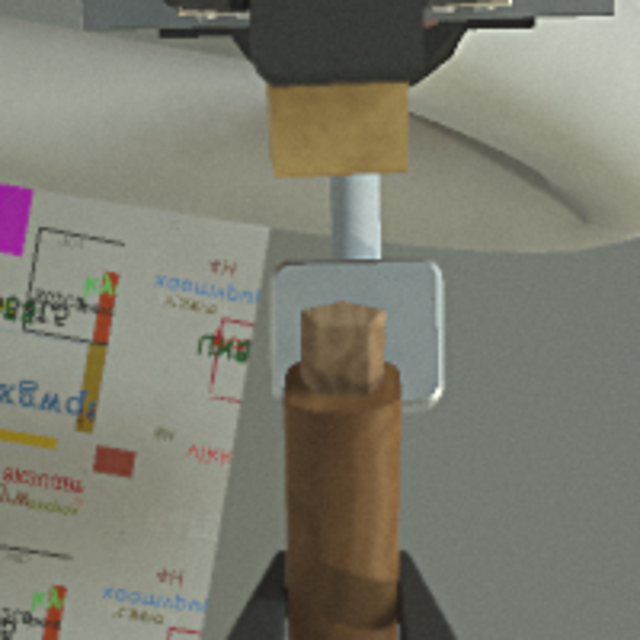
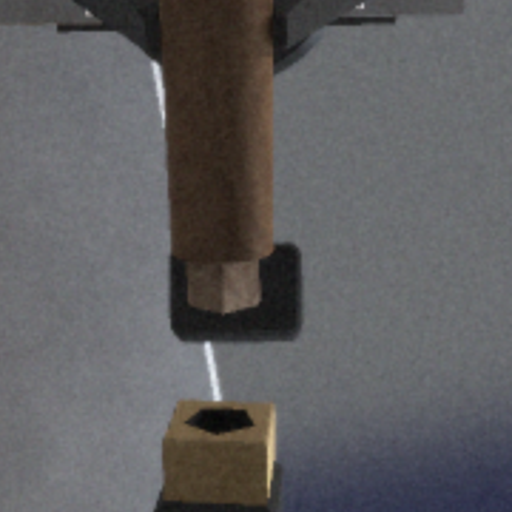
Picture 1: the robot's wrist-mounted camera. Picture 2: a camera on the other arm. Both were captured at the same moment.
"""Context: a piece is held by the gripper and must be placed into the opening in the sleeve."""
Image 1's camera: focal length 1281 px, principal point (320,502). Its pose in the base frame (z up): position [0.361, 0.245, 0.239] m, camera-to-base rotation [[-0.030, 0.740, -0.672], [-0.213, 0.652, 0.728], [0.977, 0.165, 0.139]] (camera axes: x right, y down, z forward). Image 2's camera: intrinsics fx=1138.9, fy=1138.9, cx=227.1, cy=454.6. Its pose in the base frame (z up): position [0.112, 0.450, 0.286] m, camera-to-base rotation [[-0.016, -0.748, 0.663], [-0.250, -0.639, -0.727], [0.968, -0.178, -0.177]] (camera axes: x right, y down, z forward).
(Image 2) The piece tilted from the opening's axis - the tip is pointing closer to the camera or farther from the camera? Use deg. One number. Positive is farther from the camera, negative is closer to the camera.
2
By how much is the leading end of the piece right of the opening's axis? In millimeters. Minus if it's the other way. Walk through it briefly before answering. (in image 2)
Tip at (224,301), opening at (220,420)
Gap along the axis ≈ 17.0 mm
Pushed straight in, it lands at (224,408)
Its miss has a component of 3.6 px right
Scale that way ≈ 6.6 px/mm
Offset = 3.6 / 6.6 = 0.5 mm
Answer: 0.5
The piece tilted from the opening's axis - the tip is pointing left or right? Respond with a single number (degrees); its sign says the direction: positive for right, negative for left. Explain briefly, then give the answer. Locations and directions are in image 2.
Tip at (224,301)
30 mm back along its center line: (218,90)
If it were straight, that would be at (223,88)
The difference has a component of 5.3 px left
At about 7.38 px/mm, that's 5.3 / 7.38 = 0.7 mm
Its rear end leans asin(0.7 / 30) = 1° that way, so its tip points right
Answer: 1
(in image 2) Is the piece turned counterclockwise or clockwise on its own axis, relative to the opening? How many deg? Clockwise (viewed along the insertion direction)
6 degrees counterclockwise
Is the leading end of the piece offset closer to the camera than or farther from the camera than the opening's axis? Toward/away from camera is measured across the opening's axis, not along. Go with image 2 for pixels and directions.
Farther
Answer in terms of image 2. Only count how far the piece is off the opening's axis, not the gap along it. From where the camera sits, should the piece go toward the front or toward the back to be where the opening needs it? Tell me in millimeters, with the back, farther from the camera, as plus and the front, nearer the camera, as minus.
-4.4 mm
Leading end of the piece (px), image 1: (342,313)
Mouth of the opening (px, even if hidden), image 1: (335,164)
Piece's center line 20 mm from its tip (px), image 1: (342,463)
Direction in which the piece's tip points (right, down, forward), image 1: [-0.01, -0.90, -0.44]
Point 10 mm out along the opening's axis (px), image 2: (220,356)
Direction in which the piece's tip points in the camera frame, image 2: [0.02, 0.89, 0.45]
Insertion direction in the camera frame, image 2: [0.00, 0.91, 0.42]
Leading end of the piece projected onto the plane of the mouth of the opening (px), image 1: (339,171)
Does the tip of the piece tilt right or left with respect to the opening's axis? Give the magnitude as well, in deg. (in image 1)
1 degree right
